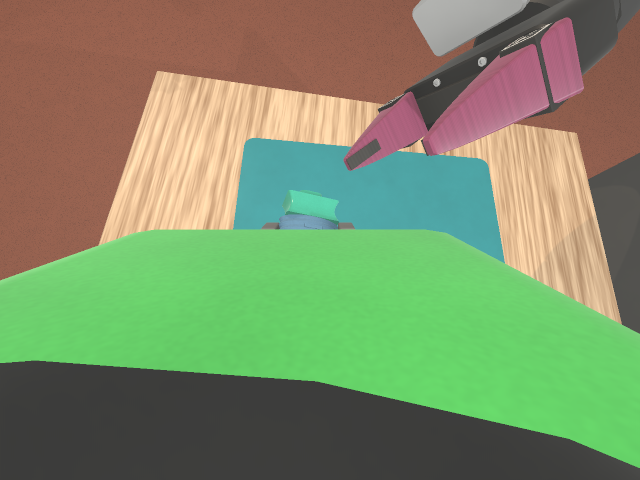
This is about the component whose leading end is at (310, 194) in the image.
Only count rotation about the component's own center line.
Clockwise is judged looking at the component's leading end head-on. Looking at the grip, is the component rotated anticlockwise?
yes

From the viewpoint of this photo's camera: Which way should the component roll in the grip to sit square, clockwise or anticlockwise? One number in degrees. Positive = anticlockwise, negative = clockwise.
+19

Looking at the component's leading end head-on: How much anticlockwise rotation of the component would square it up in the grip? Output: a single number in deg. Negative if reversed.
-19

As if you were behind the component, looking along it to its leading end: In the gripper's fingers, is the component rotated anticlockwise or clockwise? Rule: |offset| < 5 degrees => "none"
clockwise
